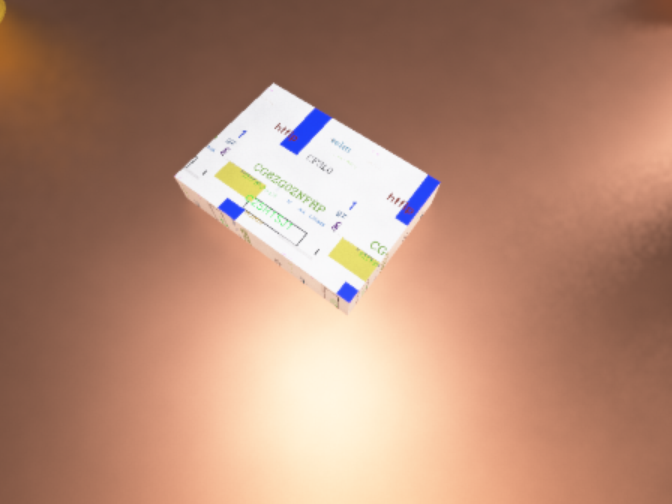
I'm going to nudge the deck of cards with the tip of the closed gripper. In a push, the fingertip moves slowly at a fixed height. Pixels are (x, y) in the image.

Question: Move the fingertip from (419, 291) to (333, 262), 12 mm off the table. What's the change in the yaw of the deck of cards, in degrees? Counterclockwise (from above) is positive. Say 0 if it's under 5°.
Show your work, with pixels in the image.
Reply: In the image, it goes mostly left.
The center of mass is at (307, 190).
The push's line passes below the center of mass.
Pushing left, below the center of mass, turns it clockwise.
Answer: -13
